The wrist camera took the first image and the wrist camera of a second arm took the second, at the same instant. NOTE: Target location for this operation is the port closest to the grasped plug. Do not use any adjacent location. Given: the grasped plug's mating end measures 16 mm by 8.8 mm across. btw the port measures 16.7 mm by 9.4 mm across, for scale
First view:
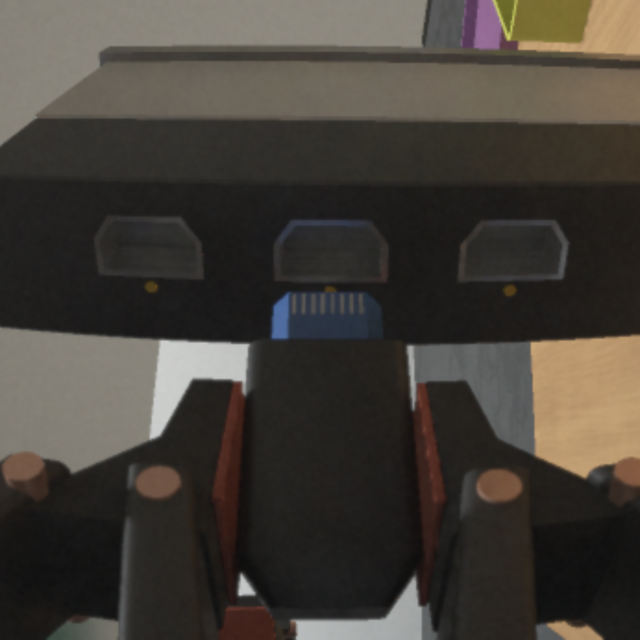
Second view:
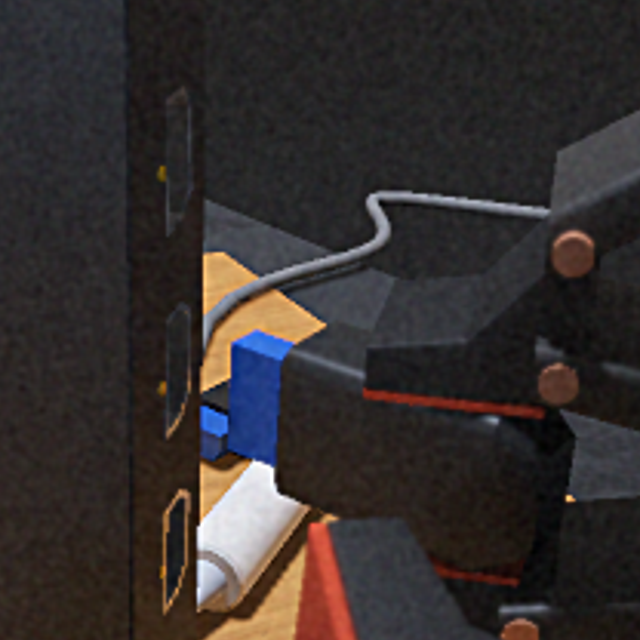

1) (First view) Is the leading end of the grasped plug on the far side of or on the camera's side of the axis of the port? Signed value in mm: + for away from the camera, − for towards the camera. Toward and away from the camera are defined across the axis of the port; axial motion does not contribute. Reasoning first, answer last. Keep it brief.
The first view: tip at (327, 308), port at (330, 251)
The second view: tip at (248, 384), port at (178, 365)
Let g be the gap along the axis, d the offset away from the first view's camera, and s the offset to the right in the first view
s ≈ -0.4 mm
In the first view it looks 8.6 mm out along the axis: 0.47 g + 0.89 d = 8.6
In the second view it looks 9.7 mm out along the axis: 0.96 g - 0.24 d + 0.12 s = 9.7
Solving: g = 11.1 mm, d = 3.8 mm
Final answer: 3.8

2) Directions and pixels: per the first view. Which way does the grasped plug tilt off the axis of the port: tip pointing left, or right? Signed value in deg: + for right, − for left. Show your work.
Tip at (327, 308)
30 mm back along its center line: (328, 496)
If it were straight, that would be at (325, 445)
The difference has a component of 4.0 px right
At about 8.3 px/mm, that's 4.0 / 8.3 = 0.5 mm
Its back end leans asin(0.5 / 30) = 1° that way, so its tip points left
Final answer: -1

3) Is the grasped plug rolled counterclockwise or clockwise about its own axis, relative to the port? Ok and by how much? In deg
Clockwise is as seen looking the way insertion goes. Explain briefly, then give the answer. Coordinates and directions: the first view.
Across its tip, its midline runs from (274, 308) to (380, 308)
Matched to the port, that would run from (274, 308) to (380, 308)
So it's rolled about 0°
Final answer: 0°

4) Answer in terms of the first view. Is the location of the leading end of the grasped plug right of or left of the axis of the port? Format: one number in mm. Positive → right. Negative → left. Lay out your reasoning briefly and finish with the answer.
Tip at (327, 308), port at (330, 251)
Gap along the axis ≈ 11.2 mm
Pushed straight in, it lands at (328, 272)
Its miss has a component of 2.7 px left
Scale that way ≈ 6.12 px/mm
Offset = 2.7 / 6.12 = 0.4 mm
Final answer: -0.4

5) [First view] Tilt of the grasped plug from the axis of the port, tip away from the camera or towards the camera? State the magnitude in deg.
towards, 22°

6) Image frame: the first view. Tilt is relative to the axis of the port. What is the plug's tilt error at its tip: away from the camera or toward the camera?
The tip is off by 22° toward the camera.
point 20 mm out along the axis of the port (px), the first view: (330, 319)
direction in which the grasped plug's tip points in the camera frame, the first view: [-0.01, -0.66, 0.75]
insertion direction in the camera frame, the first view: [0.00, -0.32, 0.95]
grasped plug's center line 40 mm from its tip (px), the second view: (511, 480)
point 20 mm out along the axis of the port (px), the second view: (318, 383)
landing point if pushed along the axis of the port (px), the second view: (169, 373)

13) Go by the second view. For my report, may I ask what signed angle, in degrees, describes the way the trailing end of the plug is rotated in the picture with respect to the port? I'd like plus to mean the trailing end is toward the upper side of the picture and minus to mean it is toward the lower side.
-11°

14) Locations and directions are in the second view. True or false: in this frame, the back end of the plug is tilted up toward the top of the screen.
False
